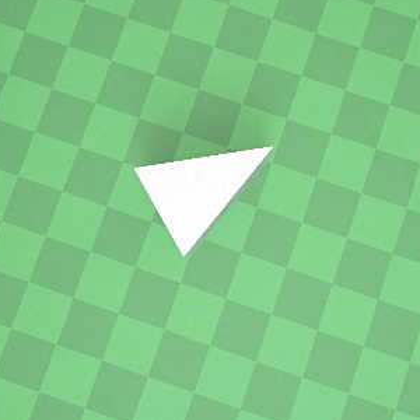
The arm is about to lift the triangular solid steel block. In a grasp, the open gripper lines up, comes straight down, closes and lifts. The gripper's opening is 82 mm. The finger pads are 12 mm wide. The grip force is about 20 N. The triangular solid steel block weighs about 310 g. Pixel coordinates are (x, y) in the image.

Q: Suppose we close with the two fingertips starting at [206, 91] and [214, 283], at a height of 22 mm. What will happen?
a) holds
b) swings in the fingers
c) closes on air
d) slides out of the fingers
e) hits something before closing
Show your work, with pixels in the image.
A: Way in: clear.
The fingers overlap it by 14 mm from their tips.
Width at the pads: 27 mm
Once gripped, the pads press on it about 20° from head-on.
Weight: about 310 g
Center of mass: [200, 193], 5 mm horizontally from the middle of where it's gripped
The pads can hold that.
Answer: a
